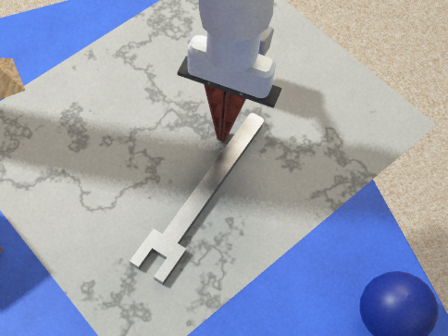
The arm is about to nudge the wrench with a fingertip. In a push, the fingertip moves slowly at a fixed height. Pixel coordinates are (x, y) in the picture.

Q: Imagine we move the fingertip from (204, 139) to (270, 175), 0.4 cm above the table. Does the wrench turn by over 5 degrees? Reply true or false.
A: true
